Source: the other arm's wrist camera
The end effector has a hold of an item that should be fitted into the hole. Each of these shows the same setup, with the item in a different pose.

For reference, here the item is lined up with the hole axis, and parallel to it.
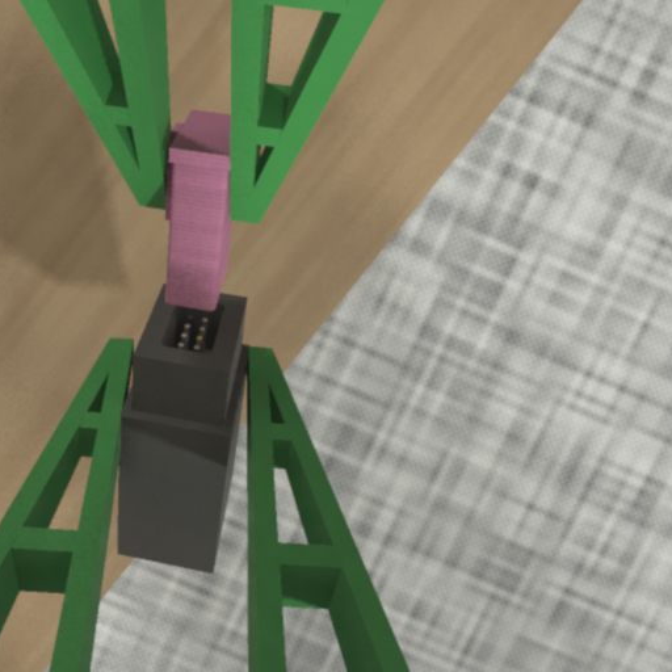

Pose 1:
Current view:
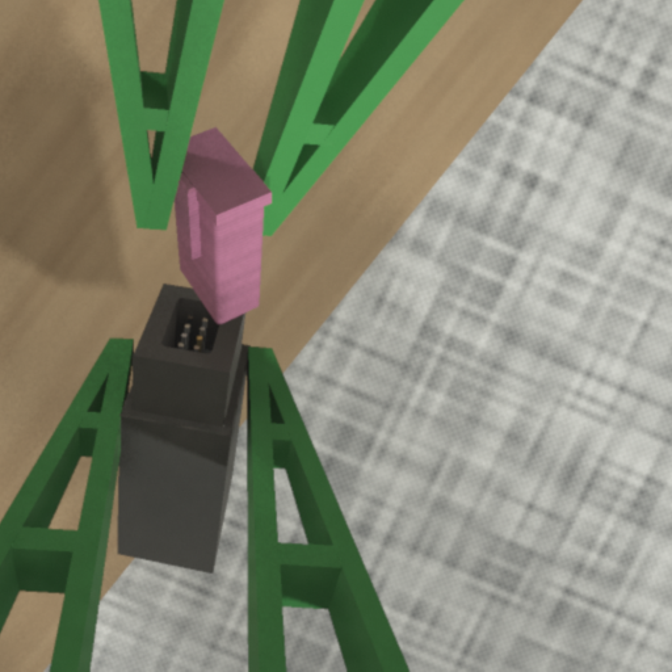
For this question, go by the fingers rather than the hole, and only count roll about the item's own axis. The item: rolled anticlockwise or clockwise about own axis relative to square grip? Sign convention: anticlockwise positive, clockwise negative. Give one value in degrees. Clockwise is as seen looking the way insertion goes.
23
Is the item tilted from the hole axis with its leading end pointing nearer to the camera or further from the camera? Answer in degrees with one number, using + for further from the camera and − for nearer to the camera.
19
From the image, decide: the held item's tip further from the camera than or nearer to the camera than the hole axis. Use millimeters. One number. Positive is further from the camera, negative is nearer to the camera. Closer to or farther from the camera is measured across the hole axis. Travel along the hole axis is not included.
2
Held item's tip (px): (218, 286)

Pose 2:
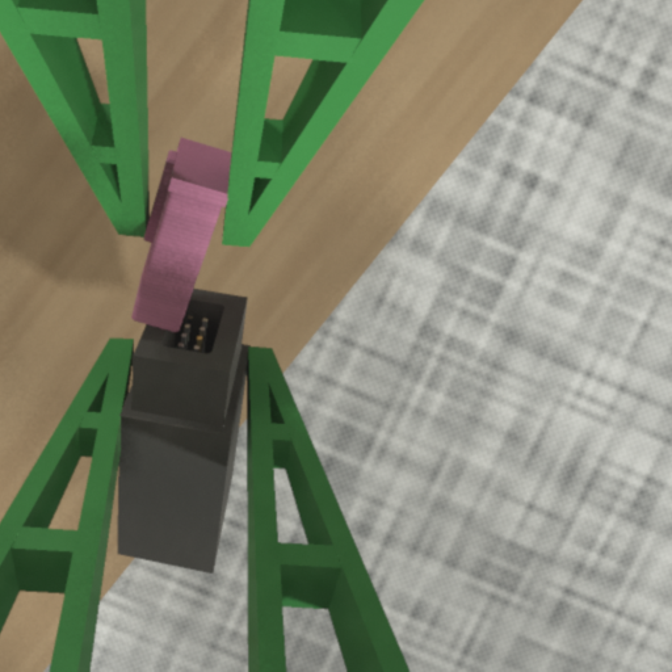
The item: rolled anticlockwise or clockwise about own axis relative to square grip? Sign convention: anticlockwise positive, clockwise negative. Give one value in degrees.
0
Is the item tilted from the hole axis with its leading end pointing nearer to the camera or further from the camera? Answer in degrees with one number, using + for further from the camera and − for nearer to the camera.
0
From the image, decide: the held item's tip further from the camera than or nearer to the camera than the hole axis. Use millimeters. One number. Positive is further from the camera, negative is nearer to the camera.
2
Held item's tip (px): (158, 303)

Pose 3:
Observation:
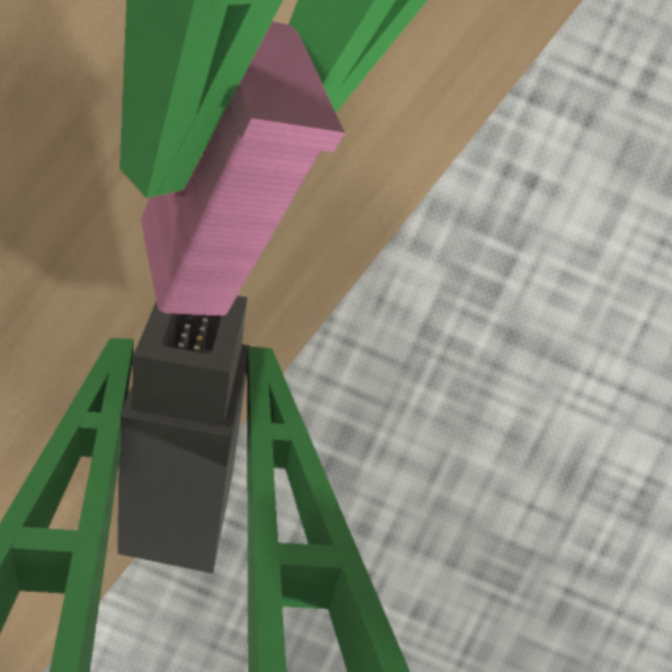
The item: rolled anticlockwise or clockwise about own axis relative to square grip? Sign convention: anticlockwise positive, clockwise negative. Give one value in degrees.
-27
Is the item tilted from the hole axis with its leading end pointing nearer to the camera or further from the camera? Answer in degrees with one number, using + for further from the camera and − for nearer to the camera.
14
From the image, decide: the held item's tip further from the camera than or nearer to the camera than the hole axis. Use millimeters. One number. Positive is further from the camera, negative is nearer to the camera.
-29
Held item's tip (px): (182, 266)

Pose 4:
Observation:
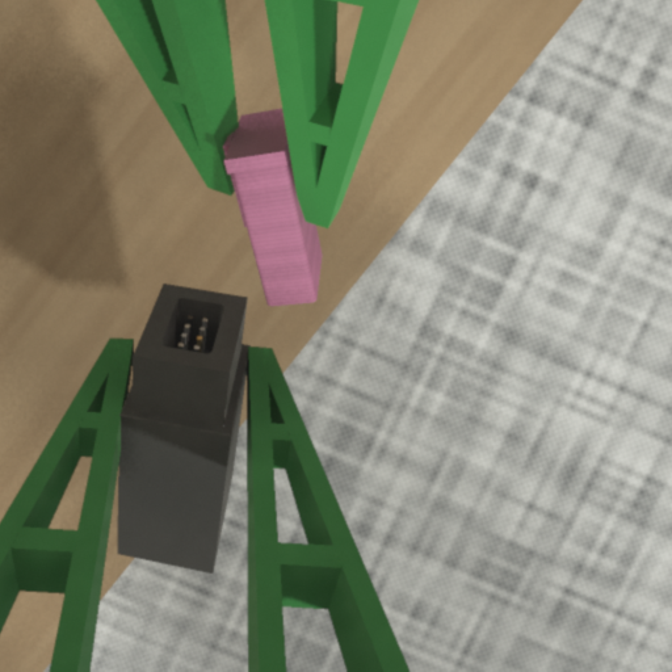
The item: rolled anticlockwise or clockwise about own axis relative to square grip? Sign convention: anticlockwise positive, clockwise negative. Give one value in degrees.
22
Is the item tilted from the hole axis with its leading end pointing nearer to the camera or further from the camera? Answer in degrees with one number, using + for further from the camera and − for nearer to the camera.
2
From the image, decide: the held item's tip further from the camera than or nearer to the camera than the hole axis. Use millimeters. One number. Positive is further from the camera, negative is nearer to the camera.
3
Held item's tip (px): (295, 280)
